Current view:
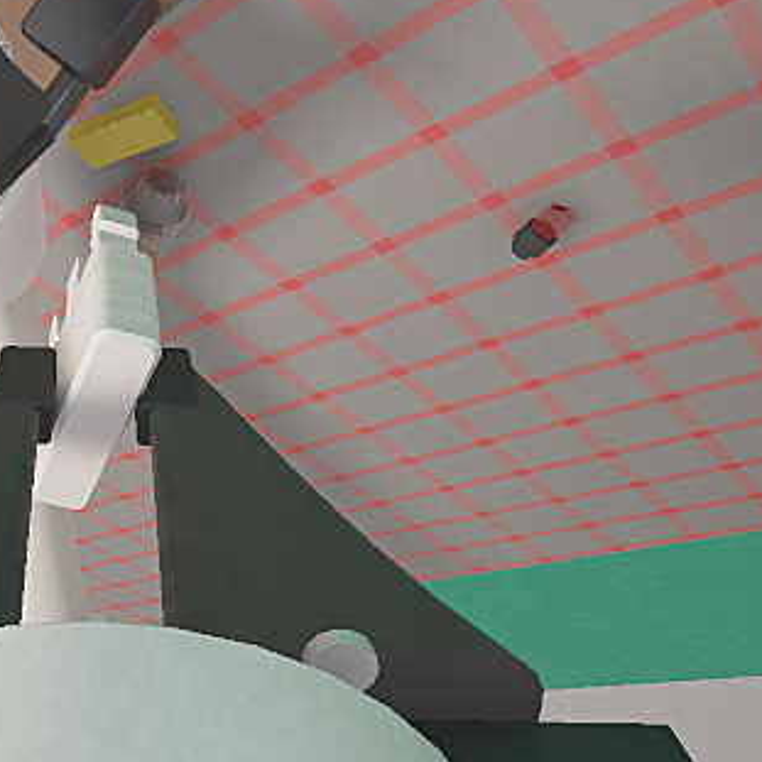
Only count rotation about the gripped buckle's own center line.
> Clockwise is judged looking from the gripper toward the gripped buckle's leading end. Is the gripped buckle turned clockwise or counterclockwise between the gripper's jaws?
Clockwise

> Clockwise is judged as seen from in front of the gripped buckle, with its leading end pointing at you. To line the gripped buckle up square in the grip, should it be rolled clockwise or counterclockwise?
Clockwise

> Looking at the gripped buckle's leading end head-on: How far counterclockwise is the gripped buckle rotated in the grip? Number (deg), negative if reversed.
18

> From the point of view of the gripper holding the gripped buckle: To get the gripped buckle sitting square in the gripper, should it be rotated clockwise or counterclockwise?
Counterclockwise
